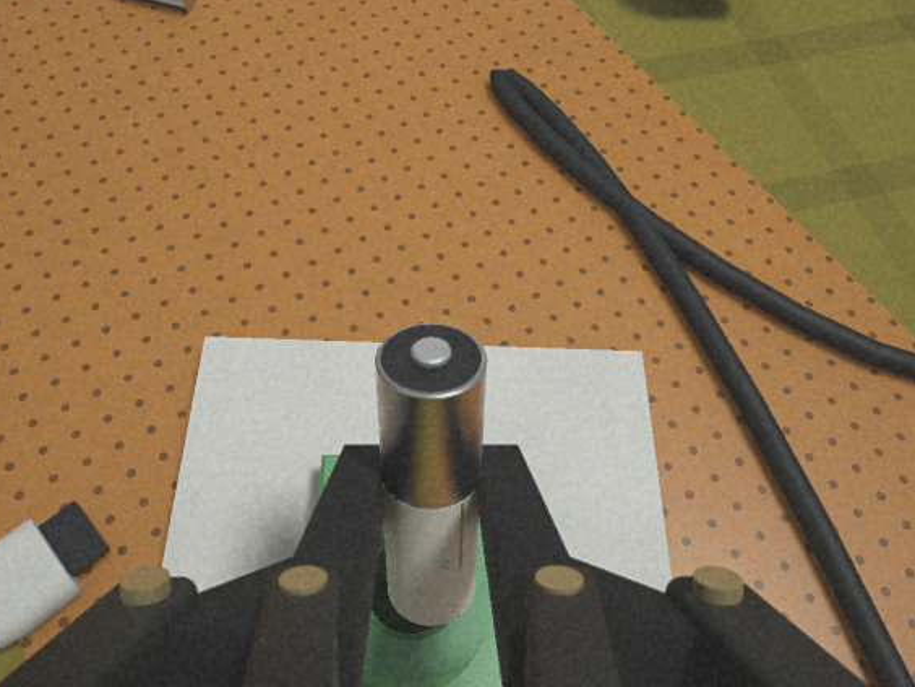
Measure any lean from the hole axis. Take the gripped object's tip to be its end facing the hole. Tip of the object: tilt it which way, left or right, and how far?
2° to the left

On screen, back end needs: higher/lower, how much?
Lower, 22°

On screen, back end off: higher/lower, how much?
Higher, 22°

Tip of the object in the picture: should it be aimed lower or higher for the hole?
higher

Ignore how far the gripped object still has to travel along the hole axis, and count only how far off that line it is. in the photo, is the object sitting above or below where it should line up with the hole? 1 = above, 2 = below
2

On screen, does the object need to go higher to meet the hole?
Yes

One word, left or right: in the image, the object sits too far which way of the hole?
right

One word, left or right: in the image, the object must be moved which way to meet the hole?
left

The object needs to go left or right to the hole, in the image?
Left
